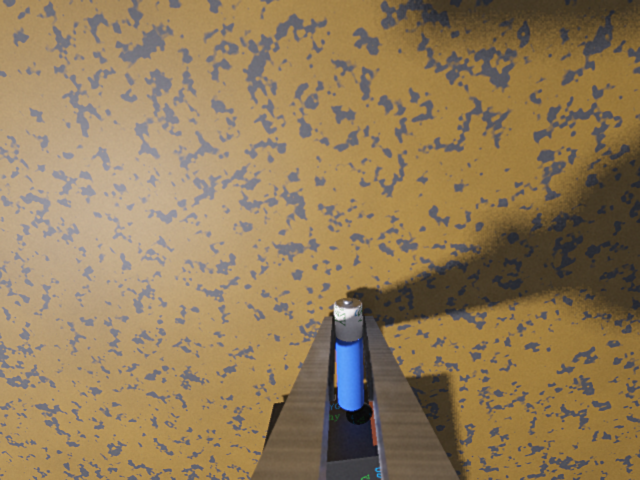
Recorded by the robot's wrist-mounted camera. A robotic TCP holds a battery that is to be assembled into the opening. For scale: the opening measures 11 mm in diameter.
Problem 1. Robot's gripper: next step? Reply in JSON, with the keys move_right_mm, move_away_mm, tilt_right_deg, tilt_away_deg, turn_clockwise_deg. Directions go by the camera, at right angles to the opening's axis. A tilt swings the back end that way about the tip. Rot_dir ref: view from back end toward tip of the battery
{"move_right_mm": 2.0, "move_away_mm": -4.5, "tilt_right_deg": -11, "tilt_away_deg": -4, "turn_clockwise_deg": 0}

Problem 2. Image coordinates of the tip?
(351, 401)

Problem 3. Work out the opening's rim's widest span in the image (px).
27 px

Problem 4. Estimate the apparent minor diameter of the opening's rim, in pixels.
22 px

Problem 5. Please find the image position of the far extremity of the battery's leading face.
(348, 393)

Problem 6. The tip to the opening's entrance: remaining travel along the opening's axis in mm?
2 mm

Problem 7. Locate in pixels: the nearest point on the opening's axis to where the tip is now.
(358, 408)

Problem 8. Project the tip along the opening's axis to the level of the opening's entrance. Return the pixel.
(352, 405)
